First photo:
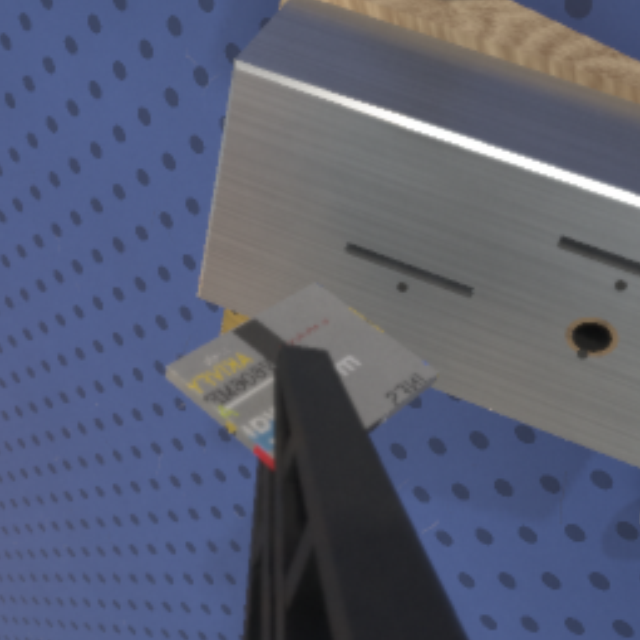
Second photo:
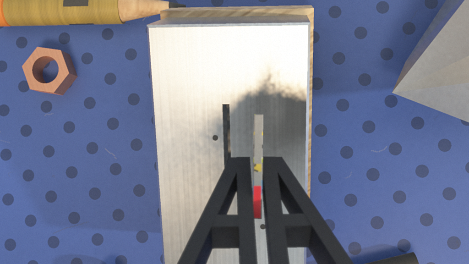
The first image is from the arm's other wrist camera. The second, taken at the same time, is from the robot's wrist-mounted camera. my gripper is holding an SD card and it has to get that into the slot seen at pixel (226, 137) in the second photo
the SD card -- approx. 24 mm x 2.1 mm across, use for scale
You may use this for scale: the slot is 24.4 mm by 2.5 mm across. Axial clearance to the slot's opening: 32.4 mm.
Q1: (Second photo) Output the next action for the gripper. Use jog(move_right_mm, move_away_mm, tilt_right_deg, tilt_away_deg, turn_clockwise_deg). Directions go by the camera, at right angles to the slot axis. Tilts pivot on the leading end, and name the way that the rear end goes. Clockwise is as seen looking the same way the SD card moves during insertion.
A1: jog(-11.6, 3.7, 2, 22, -1)

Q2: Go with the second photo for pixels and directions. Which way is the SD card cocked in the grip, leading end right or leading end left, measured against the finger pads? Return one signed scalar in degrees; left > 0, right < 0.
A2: -2.7

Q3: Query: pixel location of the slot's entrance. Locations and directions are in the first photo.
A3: (408,270)

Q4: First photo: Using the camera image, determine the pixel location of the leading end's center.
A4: (374,330)

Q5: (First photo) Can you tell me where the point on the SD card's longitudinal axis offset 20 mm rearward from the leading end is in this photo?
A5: (288,386)

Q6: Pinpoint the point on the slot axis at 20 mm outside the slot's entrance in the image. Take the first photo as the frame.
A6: (379,337)

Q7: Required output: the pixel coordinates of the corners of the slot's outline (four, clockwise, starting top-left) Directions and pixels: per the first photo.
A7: (347,241), (475,288), (470,298), (344,252)

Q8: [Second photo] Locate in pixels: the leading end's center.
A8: (256,169)

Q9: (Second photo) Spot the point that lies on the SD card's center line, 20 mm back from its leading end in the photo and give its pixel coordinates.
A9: (257,167)

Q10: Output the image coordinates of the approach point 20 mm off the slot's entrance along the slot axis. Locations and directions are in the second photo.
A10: (219,156)

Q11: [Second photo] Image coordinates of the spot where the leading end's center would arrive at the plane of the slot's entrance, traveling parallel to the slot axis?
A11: (261,136)

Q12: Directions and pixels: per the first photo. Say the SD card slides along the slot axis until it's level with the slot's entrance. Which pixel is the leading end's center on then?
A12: (423,216)

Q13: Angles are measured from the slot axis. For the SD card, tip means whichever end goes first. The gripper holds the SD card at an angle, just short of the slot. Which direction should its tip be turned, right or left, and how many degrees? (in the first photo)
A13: Left, 22.1 degrees

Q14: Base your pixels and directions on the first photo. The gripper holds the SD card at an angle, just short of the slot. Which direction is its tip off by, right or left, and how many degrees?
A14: Right, 22.1 degrees
